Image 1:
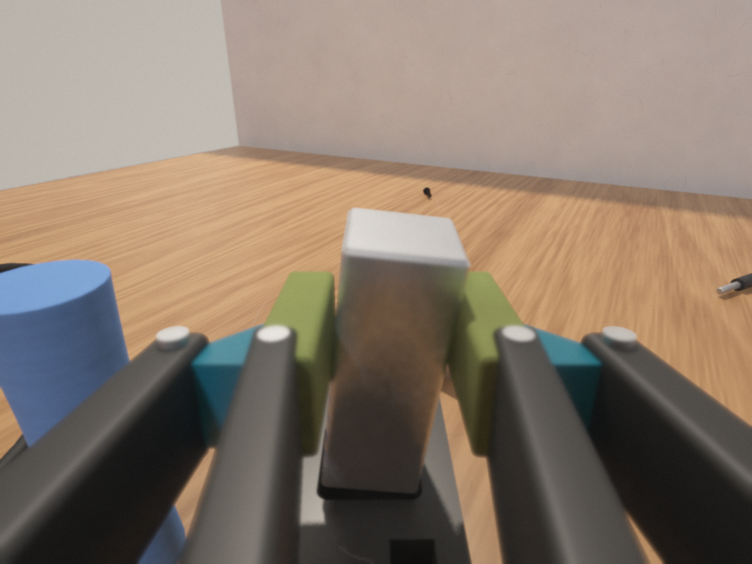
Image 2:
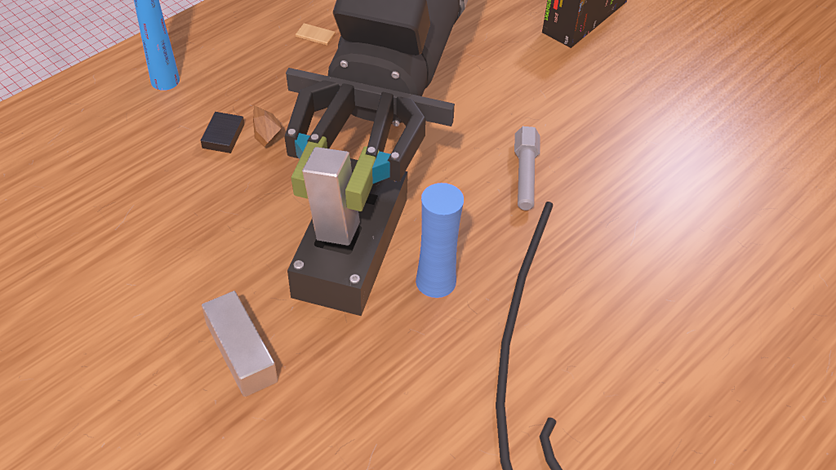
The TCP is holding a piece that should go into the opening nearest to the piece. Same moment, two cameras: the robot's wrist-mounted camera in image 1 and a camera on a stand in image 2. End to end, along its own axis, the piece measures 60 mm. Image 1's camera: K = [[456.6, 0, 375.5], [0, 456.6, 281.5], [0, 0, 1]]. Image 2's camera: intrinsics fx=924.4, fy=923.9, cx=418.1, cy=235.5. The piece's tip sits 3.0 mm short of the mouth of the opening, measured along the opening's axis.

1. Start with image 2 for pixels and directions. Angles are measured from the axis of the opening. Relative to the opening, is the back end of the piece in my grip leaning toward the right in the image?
No
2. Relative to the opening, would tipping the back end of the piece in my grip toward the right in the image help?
Yes
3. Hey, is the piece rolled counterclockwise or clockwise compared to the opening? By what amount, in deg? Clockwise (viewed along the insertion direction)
0°
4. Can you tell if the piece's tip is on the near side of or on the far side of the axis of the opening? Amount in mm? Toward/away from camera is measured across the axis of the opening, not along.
Far side, 1.4 mm
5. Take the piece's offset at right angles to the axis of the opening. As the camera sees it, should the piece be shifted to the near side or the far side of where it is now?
the near side
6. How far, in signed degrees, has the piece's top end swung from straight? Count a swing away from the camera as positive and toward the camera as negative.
+5°
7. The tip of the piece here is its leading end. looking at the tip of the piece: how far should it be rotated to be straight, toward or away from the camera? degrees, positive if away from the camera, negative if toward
+5°
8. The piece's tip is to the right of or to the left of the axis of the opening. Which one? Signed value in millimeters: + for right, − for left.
0.4
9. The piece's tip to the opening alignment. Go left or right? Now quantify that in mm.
Left, 0.4 mm
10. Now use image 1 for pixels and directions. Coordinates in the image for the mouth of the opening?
[369, 458]
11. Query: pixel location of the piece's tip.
[370, 453]
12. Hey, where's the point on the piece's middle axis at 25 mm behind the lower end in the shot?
[382, 375]
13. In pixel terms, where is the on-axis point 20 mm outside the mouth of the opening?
[369, 395]
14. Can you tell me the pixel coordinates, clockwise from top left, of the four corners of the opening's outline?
[325, 423], [414, 423], [423, 499], [315, 500]
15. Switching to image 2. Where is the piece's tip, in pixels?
[338, 231]
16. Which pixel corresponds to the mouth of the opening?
[338, 235]
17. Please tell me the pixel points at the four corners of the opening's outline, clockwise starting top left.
[326, 217], [362, 226], [350, 255], [312, 246]
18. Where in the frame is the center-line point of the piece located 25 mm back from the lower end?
[333, 203]
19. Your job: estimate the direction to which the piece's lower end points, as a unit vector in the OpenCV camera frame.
[0.07, 0.69, 0.72]
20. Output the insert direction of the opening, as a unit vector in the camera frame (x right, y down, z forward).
[-0.03, 0.63, 0.78]
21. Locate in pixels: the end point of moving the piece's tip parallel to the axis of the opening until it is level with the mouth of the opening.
[338, 234]
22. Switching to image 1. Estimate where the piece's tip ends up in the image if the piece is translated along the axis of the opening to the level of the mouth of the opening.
[370, 462]
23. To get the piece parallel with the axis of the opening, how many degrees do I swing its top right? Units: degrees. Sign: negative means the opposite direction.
-7
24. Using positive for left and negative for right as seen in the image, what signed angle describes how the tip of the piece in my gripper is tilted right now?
7°
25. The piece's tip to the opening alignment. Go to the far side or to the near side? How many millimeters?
Far side, 1.4 mm
